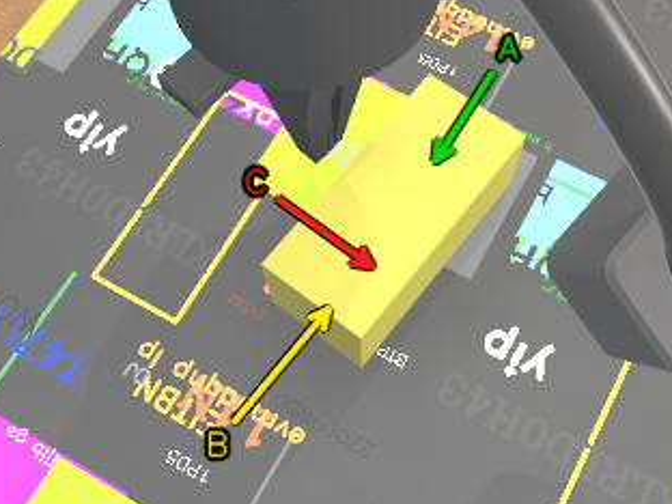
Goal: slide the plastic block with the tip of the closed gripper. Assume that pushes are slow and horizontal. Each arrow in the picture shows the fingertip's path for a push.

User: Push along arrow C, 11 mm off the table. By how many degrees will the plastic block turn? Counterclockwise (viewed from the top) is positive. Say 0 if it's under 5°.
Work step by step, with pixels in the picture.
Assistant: The push goes from (278, 199) to (371, 266).
In the picture, it goes mostly right.
The center of mass is at (395, 220). Projected to the push's height, it's at (394, 227).
The push's line passes below the center of mass.
Pushing right, below the center of mass, turns it counterclockwise.
Answer: 26
